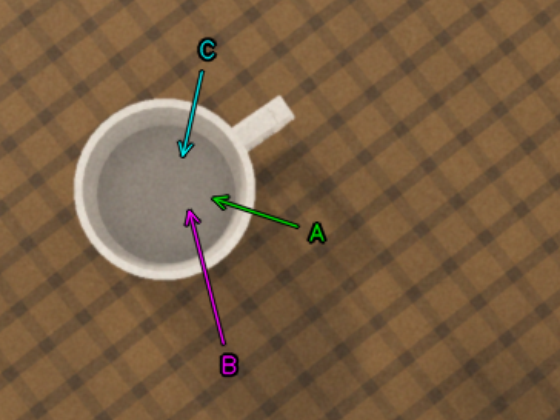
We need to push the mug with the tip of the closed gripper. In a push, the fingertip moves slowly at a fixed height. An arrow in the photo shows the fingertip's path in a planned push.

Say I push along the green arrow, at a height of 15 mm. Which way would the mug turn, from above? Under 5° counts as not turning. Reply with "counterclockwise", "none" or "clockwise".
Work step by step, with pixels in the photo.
The push goes from (297, 226) to (214, 198).
In the photo, it goes mostly left.
The center of mass is at (175, 185).
The push's line passes through the center of mass.
Pushing left, through the center of mass, slides it with almost no turn.
Answer: none
